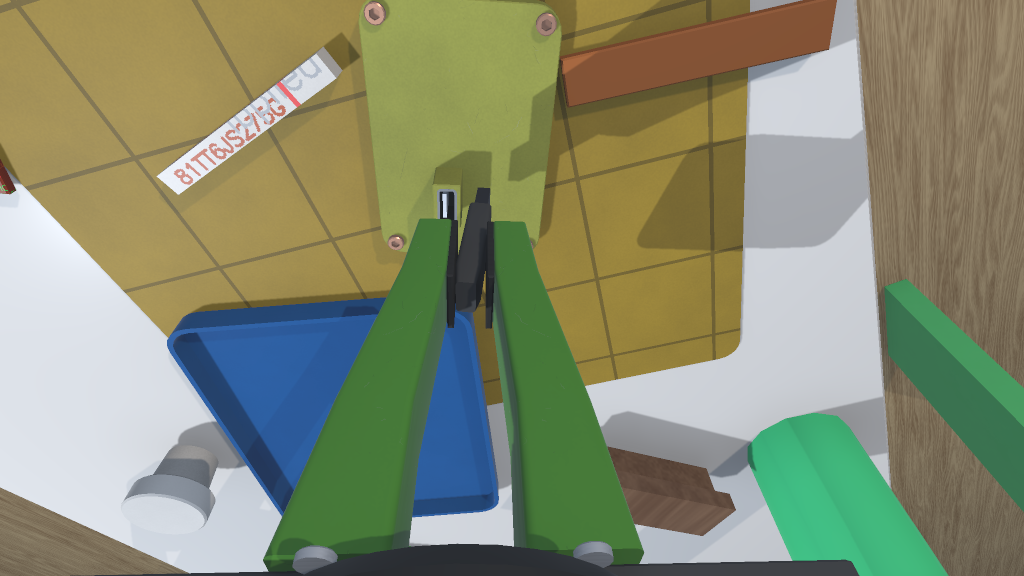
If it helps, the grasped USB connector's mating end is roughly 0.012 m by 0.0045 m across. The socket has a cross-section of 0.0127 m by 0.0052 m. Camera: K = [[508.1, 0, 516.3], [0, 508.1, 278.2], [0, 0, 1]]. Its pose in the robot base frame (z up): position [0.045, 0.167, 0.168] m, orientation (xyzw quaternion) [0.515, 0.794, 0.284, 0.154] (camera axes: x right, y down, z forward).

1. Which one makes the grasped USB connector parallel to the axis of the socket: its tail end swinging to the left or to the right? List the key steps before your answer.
Tip at (483, 202)
50 mm back along its center line: (466, 294)
If it were straight, that would be at (483, 290)
The difference has a component of 16.2 px to the left
At about 3.58 px/mm, that's 16.2 / 3.58 = 4.5 mm
Its tail end leans asin(4.5 / 50) = 5° that way, so its tip points to the right
Answer: right
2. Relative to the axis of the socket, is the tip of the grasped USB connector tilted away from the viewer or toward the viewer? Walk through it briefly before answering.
Tip at (483, 202)
50 mm back along its center line: (466, 294)
If it were straight, that would be at (483, 290)
The difference has a component of 6.0 px away from the viewer
At about 2.77 px/mm, that's 6.0 / 2.77 = 2.2 mm
Its tail end leans asin(2.2 / 50) = 3° that way, so its tip points toward the viewer
Answer: toward
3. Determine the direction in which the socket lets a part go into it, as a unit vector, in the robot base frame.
[0.00, 0.00, -1.00]
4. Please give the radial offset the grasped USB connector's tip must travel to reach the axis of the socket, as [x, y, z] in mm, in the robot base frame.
[7.4, -11.1, 0.0]
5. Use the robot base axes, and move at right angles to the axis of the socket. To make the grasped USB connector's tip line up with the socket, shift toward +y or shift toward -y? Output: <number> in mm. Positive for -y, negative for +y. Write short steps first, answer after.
Move to the right ≈ -12.9 mm, along [-0.31, 0.95, 0.00]
Move away from the viewer ≈ 3.5 mm, along [0.95, 0.31, 0.00]
y: -12.9 × 0.95 + 3.5 × 0.31 = -11.2 mm
Answer: 11.2
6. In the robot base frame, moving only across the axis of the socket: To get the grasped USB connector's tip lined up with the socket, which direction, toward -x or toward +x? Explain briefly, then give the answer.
Move to the right ≈ -12.9 mm, along [-0.31, 0.95, 0.00]
Move away from the viewer ≈ 3.5 mm, along [0.95, 0.31, 0.00]
x: -12.9 × -0.31 + 3.5 × 0.95 = 7.3 mm
Answer: +x
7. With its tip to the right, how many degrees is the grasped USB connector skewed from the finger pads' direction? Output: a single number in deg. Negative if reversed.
5
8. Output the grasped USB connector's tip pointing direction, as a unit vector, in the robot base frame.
[-0.07, 0.07, -0.99]
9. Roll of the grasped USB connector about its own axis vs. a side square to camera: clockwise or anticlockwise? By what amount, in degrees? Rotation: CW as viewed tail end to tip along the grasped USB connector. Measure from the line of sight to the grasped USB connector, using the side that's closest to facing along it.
8° anticlockwise
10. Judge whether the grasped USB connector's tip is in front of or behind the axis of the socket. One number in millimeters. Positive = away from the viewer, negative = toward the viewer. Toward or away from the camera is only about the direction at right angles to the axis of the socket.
-3.5
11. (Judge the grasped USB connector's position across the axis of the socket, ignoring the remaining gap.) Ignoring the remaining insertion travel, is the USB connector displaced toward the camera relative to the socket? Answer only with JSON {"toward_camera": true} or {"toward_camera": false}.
{"toward_camera": true}
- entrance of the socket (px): (447, 207)
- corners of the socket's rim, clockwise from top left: (439, 191), (454, 191), (454, 222), (440, 222)
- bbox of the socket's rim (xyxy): [439, 191, 454, 222]
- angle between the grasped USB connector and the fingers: 6°
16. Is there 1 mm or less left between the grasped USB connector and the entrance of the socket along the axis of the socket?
yes
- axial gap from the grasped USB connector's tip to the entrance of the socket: 0.6 mm
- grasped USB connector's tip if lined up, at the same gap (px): (447, 207)
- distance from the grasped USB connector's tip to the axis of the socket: 13.3 mm
